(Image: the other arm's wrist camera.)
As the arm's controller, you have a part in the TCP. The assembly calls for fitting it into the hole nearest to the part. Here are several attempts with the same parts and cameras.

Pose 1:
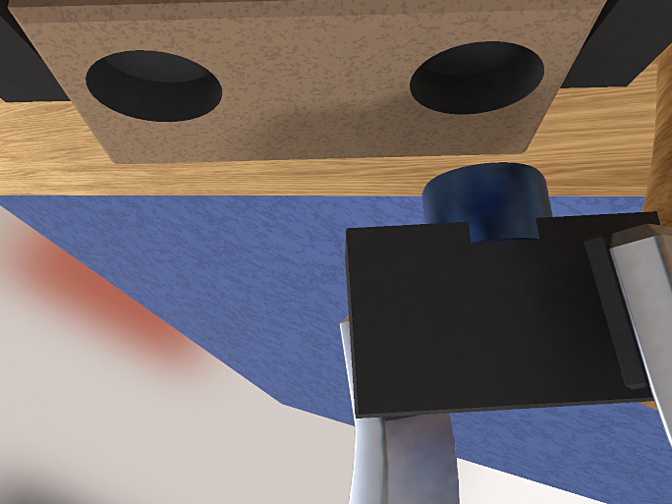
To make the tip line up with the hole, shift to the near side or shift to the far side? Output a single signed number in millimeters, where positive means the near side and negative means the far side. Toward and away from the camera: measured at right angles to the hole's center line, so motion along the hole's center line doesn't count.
3
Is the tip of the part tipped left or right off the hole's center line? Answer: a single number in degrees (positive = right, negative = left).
-1
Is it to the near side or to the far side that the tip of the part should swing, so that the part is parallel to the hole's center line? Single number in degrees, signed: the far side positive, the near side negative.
4
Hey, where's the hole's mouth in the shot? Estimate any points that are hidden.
(476, 81)

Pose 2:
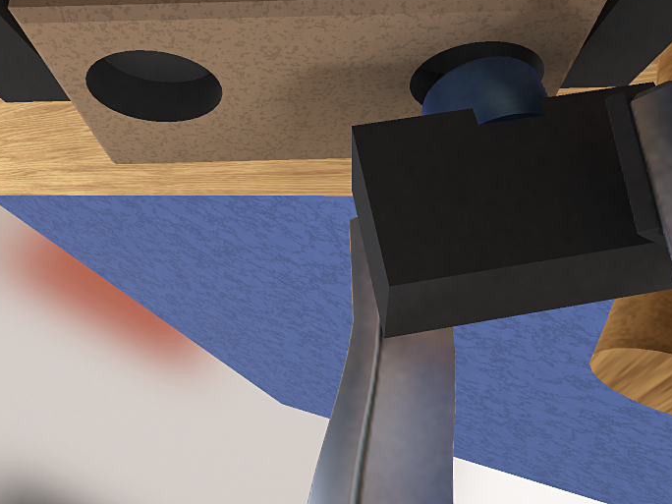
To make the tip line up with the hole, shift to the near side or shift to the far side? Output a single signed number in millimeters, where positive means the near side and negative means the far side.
-2
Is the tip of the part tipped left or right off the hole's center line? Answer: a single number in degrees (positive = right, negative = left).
-10
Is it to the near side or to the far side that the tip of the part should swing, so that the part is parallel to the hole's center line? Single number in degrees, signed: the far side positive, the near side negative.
-7
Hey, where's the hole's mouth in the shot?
(476, 81)

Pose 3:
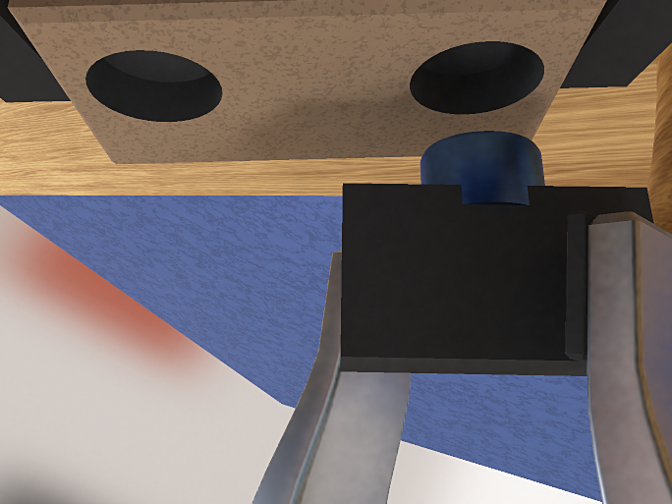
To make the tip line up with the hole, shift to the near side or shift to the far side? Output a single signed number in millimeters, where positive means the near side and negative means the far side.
4
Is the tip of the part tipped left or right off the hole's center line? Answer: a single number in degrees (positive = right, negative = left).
3
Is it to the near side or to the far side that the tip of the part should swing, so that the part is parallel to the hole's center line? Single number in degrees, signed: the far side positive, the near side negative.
2
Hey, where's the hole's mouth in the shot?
(476, 81)
